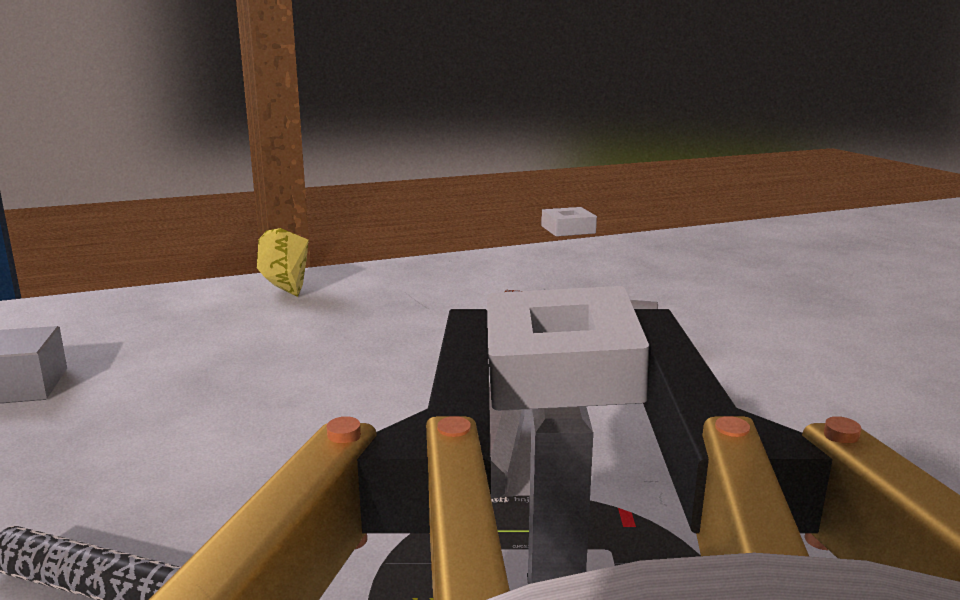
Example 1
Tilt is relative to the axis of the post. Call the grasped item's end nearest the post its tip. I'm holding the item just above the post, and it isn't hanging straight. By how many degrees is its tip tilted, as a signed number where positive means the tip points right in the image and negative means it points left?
3°
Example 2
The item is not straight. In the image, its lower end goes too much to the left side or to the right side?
right
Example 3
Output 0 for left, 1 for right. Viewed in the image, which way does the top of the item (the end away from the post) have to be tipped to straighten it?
1
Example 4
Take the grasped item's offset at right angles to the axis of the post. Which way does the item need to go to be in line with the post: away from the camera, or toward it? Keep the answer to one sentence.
It needs to go toward the camera.
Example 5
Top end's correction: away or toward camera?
away
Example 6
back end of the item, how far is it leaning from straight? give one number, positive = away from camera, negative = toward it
-4°
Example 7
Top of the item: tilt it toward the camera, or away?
Away
